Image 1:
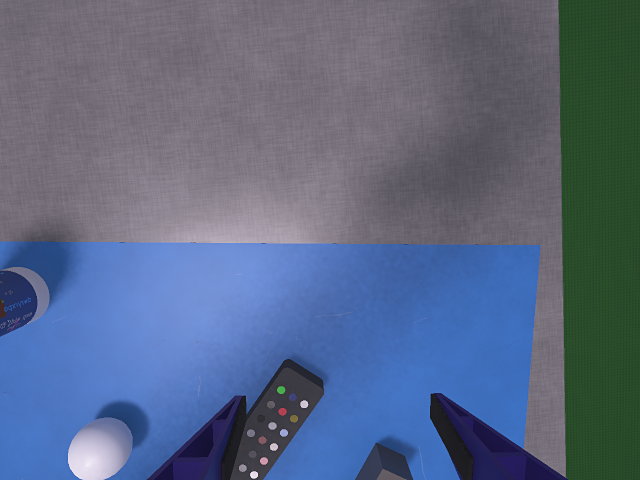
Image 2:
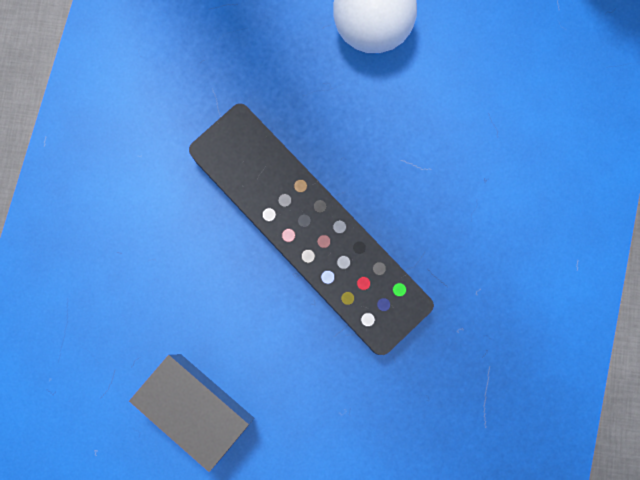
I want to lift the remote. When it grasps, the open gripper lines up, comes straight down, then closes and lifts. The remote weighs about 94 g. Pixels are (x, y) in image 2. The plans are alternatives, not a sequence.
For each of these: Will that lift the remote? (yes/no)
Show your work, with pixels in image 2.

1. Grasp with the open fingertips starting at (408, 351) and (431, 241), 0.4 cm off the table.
Way in: clear.
The fingers overlap it by 1.4 cm from their tips.
They meet a corner or a slope.
That's too steep for friction to hold.
Answer: no

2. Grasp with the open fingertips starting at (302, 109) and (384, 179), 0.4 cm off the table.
Way in: clear.
Between the pads: nothing. They close 2.0 cm to the side of it.
Answer: no

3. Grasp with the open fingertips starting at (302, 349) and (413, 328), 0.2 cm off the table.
Way in: a finger hits the remote at (417, 319).
Answer: no
